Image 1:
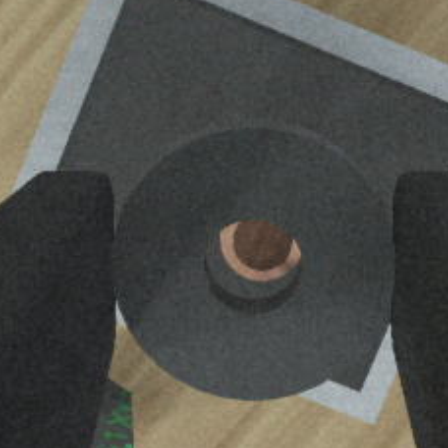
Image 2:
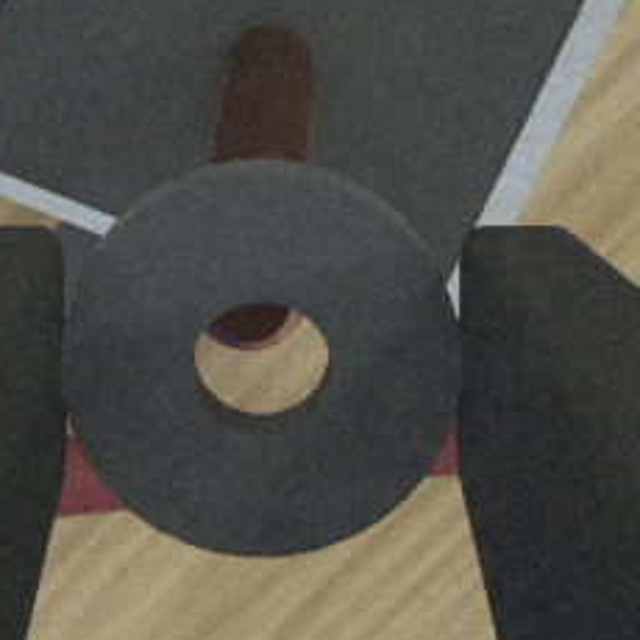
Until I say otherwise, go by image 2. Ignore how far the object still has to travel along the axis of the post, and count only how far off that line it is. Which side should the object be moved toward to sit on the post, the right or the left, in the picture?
left
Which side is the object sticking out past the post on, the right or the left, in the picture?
right
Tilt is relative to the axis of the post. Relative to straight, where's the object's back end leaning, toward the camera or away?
It's leaning toward the camera.
